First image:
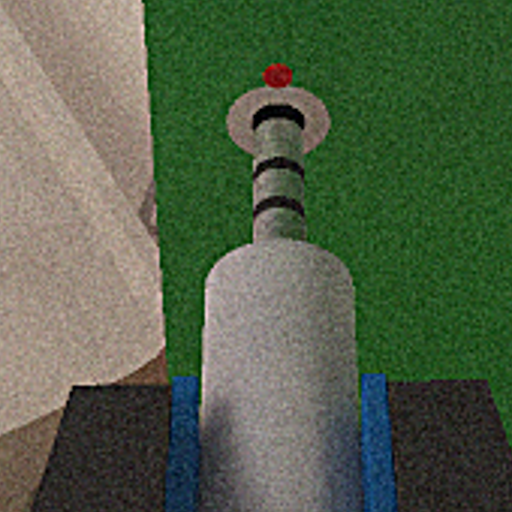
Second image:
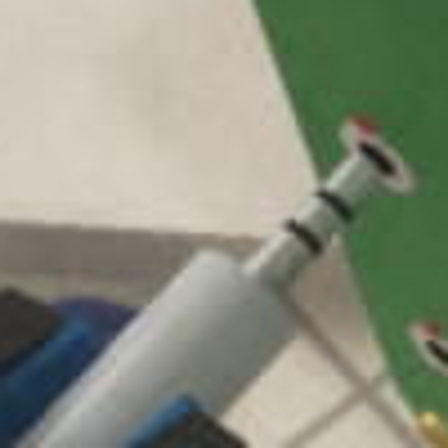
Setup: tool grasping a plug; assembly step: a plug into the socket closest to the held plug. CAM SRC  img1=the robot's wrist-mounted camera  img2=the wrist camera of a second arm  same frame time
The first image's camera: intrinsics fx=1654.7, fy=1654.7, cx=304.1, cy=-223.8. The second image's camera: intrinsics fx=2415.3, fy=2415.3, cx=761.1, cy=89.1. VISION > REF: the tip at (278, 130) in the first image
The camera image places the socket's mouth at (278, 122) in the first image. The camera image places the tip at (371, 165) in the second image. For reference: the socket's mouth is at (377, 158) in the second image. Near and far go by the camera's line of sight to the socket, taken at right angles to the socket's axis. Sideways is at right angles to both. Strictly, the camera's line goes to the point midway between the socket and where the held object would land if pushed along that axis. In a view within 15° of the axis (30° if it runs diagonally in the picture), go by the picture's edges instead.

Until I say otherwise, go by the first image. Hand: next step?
It's lined up and straight, so guide it straight in.
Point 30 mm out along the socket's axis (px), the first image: (281, 505)
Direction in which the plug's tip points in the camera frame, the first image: [-0.02, -0.56, 0.83]
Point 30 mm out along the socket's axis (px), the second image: (106, 446)
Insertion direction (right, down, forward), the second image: [0.58, -0.68, 0.45]
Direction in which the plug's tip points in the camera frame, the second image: [0.58, -0.68, 0.45]
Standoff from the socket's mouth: 0.8 mm
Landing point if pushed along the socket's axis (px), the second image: (377, 158)
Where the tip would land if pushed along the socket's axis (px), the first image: (278, 122)
